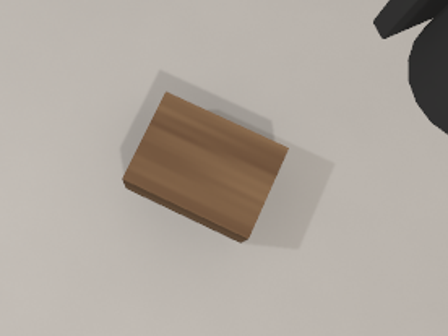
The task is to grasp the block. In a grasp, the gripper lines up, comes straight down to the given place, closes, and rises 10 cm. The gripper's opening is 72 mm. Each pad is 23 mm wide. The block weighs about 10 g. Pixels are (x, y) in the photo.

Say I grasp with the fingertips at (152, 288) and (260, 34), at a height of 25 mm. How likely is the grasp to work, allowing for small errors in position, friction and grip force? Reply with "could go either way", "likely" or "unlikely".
unlikely
